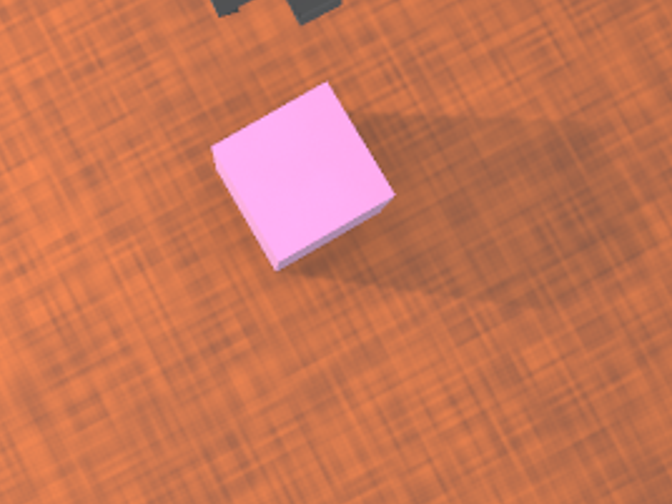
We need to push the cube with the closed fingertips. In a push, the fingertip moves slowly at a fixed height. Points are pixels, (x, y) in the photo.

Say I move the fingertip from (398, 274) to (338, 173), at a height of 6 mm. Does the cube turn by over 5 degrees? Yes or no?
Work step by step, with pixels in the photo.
In the photo, it goes mostly up.
The center of mass is at (300, 181). Projected to the push's height, it's at (298, 187).
The push's line passes right of the center of mass.
Pushing up, right of the center of mass, turns it counterclockwise.
Answer: Yes
